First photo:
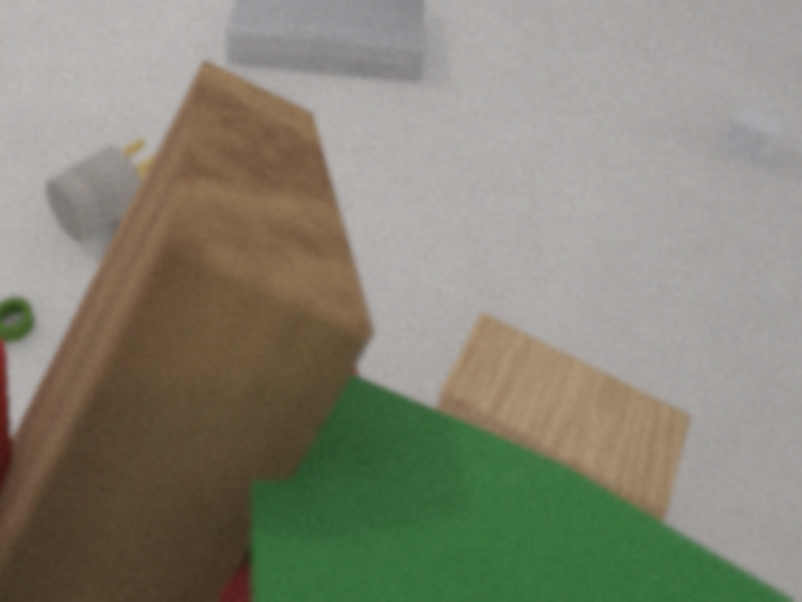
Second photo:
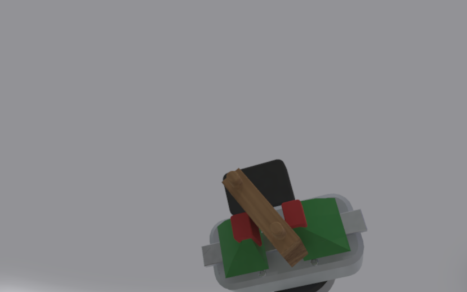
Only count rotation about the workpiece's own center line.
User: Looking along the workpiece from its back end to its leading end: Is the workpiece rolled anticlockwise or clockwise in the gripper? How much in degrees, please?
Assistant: Clockwise, 27.2°
